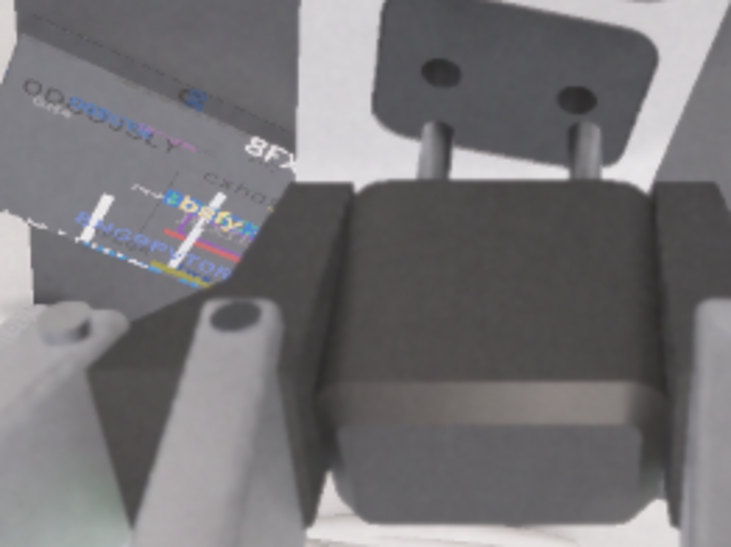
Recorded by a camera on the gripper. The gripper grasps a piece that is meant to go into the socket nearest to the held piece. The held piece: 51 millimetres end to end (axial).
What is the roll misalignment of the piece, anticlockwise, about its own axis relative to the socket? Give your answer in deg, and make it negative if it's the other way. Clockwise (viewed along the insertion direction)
+12
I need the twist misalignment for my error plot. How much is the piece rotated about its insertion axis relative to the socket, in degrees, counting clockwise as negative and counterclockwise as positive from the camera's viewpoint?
12°
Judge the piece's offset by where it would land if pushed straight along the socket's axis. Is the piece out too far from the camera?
No
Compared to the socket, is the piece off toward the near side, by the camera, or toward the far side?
Toward the near side, 2 mm.
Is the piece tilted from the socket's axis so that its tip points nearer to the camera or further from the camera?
Further
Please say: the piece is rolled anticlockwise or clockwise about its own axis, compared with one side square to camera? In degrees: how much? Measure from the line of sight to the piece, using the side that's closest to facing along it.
Anticlockwise, 4°
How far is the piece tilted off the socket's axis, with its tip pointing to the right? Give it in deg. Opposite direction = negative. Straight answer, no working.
-3
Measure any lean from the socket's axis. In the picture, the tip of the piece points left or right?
left
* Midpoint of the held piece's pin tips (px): [511, 131]
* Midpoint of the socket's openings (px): [509, 87]
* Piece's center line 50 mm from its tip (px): [493, 472]
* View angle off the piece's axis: 42°
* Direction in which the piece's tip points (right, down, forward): [0.00, -0.69, 0.72]
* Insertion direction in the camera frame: [0.07, -0.76, 0.65]
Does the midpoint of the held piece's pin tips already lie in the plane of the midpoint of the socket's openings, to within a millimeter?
No
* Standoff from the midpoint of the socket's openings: 10 mm
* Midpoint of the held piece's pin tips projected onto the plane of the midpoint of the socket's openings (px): [518, 79]
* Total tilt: 7°
